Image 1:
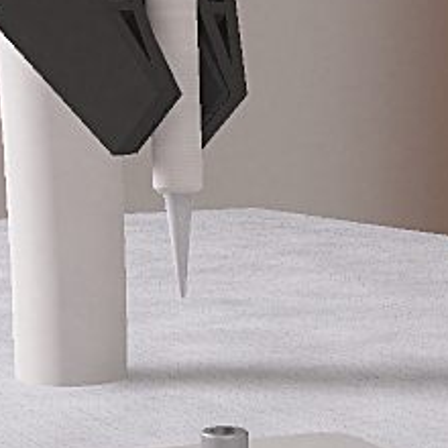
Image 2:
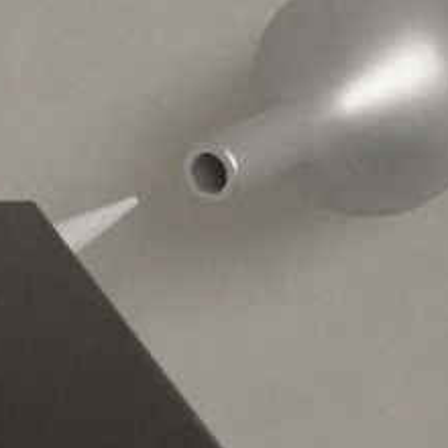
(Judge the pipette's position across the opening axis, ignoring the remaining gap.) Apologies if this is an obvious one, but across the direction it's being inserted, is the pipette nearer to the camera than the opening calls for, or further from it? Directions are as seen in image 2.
nearer
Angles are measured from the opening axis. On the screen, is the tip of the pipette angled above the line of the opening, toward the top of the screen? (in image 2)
Yes
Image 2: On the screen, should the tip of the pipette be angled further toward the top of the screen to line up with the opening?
No
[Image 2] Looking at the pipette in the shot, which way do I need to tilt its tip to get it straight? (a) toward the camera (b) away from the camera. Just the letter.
a
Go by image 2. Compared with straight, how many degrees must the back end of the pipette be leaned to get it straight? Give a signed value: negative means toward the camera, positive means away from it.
+3°
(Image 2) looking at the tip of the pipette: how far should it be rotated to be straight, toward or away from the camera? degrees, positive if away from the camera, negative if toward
-3°
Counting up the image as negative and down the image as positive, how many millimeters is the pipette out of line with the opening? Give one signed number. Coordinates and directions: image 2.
-1.1 mm
